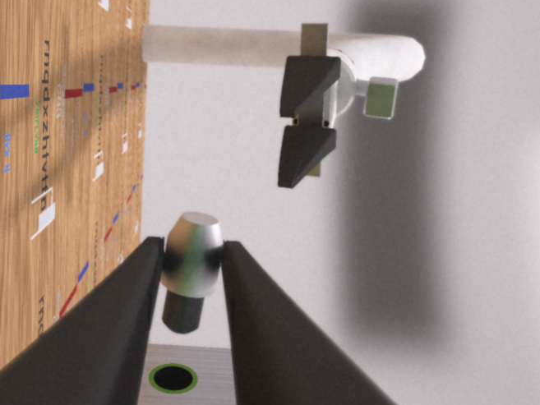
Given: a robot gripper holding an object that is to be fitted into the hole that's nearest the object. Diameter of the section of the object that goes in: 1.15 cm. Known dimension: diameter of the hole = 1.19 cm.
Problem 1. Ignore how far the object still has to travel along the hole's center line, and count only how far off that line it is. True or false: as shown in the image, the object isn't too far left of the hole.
True
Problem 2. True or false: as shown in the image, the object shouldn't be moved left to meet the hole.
False
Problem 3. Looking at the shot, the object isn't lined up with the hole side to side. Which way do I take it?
Left
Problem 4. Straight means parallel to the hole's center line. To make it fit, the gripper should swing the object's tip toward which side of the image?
Right
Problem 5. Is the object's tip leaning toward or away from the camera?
It's leaning away from the camera.
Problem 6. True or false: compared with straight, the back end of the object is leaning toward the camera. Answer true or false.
true
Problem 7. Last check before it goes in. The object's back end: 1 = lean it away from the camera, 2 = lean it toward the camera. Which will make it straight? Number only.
1
